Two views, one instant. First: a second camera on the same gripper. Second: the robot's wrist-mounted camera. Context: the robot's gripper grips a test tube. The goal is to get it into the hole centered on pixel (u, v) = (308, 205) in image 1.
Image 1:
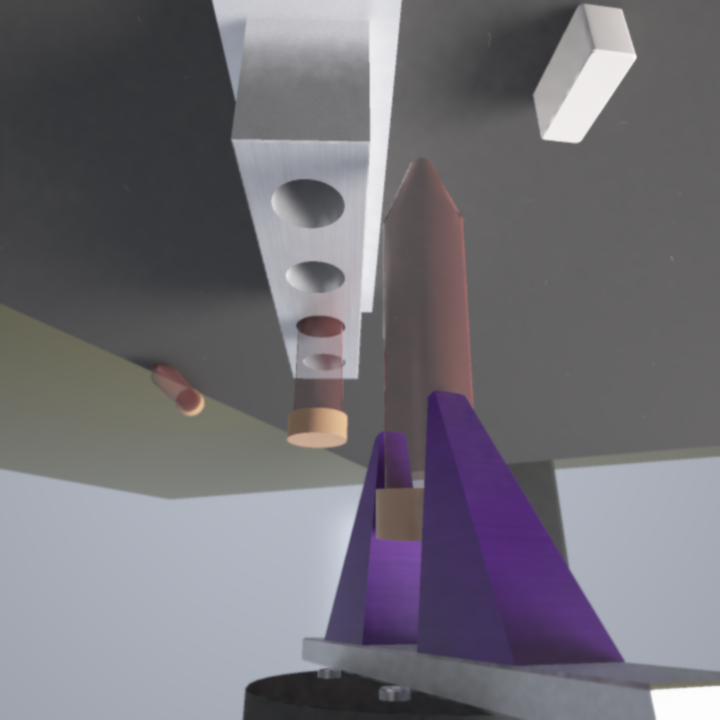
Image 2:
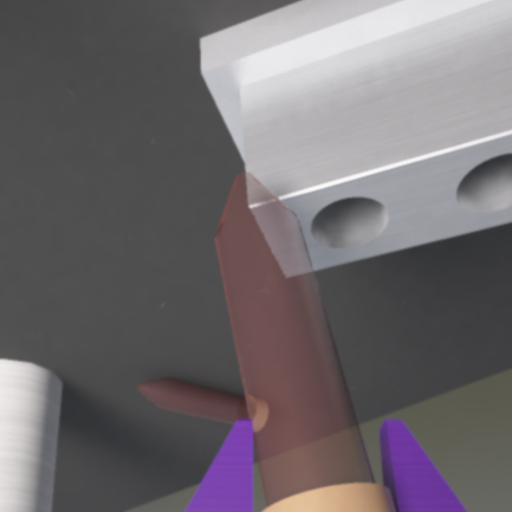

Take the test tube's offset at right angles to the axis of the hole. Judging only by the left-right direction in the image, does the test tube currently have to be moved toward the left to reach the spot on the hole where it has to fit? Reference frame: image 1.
Yes

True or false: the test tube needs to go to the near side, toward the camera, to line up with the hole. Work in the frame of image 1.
False

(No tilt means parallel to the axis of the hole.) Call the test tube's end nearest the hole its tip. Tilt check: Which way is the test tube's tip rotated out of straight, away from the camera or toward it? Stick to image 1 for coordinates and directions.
The tip is rotated 7° toward the camera.

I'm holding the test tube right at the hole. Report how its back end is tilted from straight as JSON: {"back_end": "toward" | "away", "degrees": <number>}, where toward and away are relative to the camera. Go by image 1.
{"back_end": "away", "degrees": 7}
